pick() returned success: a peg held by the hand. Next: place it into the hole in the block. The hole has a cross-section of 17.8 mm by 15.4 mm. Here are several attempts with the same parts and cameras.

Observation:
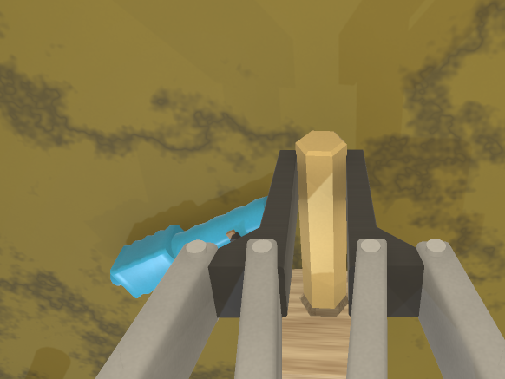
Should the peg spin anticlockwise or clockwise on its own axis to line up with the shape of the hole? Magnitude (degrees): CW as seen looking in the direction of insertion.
0°
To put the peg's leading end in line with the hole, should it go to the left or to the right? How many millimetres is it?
0.0 mm
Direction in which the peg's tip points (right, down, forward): [0.00, 0.83, 0.56]

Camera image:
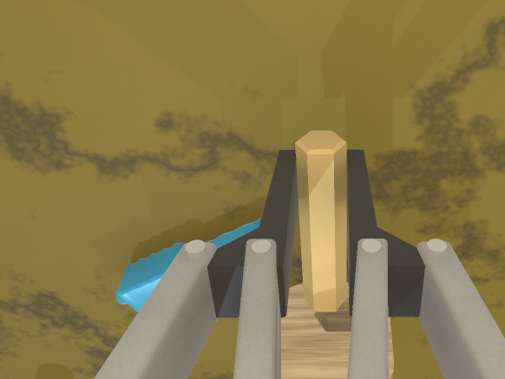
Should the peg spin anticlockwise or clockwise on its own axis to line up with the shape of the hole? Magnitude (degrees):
0°
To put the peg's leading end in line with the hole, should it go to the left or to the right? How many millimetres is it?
Right, 4.7 mm
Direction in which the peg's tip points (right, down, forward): [0.00, 0.85, 0.53]

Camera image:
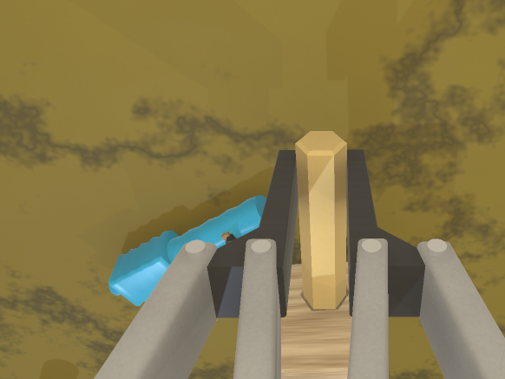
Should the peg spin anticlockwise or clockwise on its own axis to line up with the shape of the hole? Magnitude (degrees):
0°
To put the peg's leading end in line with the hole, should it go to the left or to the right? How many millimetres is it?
Right, 0.3 mm
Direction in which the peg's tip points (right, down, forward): [0.00, 0.83, 0.56]

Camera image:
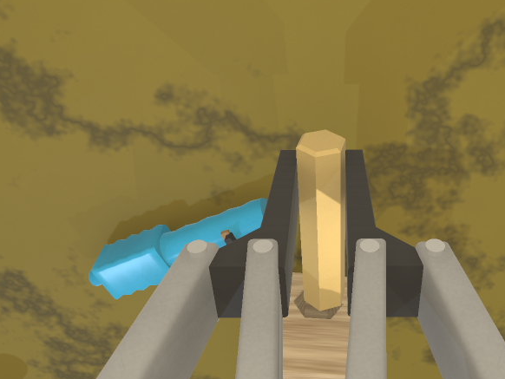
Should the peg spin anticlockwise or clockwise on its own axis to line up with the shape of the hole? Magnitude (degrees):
Clockwise, 19°
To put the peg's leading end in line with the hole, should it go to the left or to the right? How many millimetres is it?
Left, 2.1 mm
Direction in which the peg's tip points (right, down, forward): [0.00, 0.83, 0.56]

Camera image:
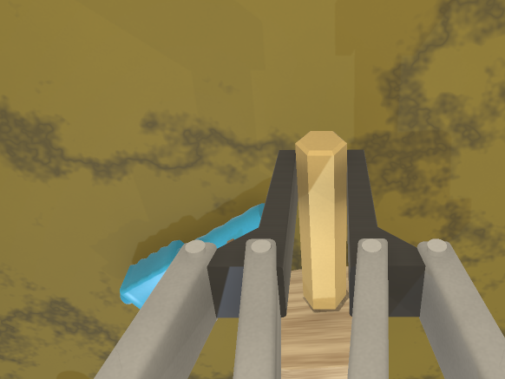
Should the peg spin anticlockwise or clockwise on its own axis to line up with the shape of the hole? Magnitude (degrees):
0°
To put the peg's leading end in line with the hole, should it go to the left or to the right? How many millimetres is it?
Right, 0.9 mm
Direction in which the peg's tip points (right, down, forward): [0.00, 0.83, 0.56]

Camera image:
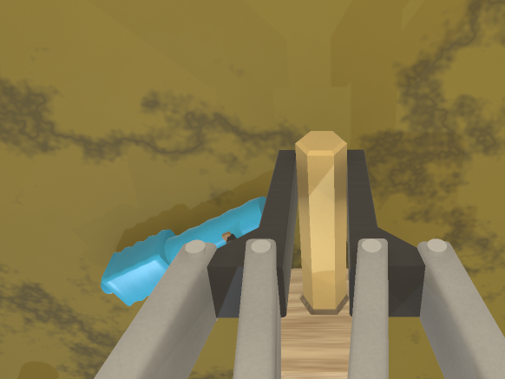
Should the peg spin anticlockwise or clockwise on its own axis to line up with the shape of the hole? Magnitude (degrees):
0°
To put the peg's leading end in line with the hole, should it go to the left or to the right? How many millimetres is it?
0.0 mm
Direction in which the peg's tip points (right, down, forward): [0.00, 0.83, 0.56]

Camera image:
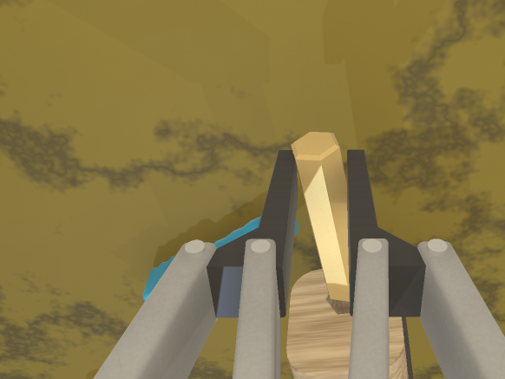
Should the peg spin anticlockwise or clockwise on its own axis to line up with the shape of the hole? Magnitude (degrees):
Anticlockwise, 17°
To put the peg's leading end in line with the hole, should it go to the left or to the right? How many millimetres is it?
Right, 0.6 mm
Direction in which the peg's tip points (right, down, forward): [0.14, 0.78, 0.61]

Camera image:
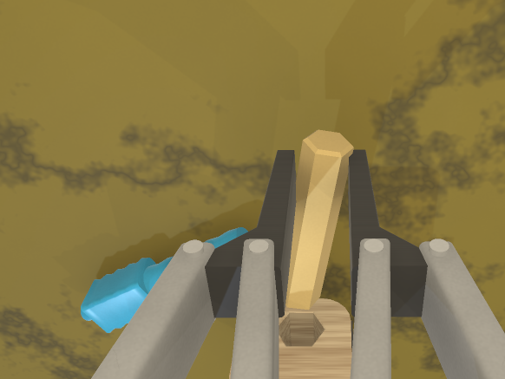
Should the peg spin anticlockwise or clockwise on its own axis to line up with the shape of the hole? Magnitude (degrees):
Clockwise, 1°
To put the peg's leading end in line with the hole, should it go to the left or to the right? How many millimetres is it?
Right, 0.1 mm
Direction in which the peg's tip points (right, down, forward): [-0.18, 0.82, 0.54]
